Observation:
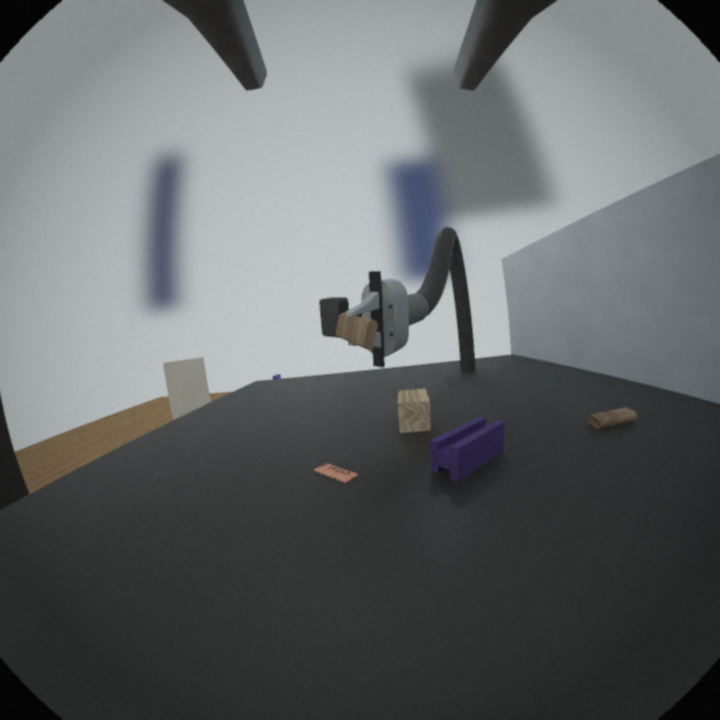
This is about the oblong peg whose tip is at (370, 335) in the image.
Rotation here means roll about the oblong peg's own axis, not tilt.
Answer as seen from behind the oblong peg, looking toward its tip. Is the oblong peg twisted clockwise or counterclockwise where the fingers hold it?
Counterclockwise

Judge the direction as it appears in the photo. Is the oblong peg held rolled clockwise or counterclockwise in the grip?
Clockwise

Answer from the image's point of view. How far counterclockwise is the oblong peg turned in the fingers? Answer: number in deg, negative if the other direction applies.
-17
